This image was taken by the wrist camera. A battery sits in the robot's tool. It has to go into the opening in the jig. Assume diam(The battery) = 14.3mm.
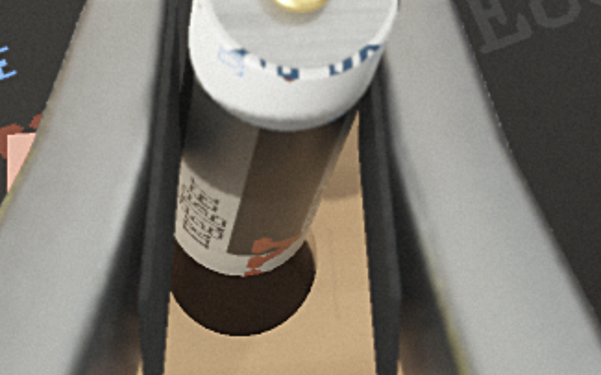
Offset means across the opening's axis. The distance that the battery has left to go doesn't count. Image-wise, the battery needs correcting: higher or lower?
Lower

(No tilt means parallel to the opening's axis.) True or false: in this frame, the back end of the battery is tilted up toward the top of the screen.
True

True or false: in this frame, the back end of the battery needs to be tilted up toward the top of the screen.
False

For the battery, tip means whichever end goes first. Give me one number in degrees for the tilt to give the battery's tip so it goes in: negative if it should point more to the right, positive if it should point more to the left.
-6°
